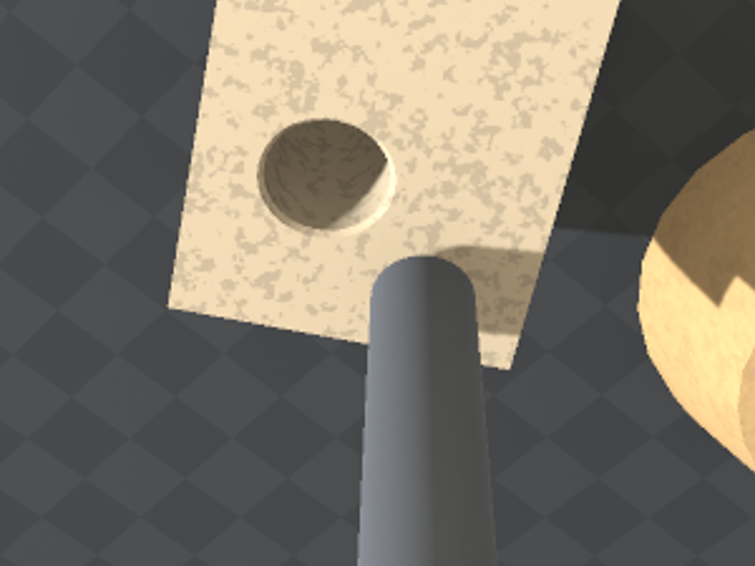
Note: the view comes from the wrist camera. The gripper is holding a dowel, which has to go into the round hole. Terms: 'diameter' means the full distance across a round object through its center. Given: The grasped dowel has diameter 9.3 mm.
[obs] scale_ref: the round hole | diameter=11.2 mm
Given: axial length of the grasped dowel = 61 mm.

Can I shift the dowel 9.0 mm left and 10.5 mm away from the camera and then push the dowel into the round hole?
No. That move goes the wrong way. Move the dowel 9.0 mm left and 10.5 mm toward the camera. Then guide it straight in.
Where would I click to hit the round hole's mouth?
(326, 179)
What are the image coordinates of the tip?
(422, 299)
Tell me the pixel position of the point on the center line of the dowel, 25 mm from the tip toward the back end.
(426, 523)
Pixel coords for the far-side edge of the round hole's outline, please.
(324, 233)
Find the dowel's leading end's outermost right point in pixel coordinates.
(475, 302)
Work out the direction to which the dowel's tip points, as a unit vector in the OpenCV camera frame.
[0.04, -0.37, 0.93]
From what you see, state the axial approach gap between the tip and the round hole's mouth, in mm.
2.1 mm
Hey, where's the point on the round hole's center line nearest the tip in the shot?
(324, 192)
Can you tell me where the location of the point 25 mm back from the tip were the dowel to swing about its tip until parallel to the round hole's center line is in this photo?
(426, 523)
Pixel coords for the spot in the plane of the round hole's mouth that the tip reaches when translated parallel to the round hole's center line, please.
(422, 284)
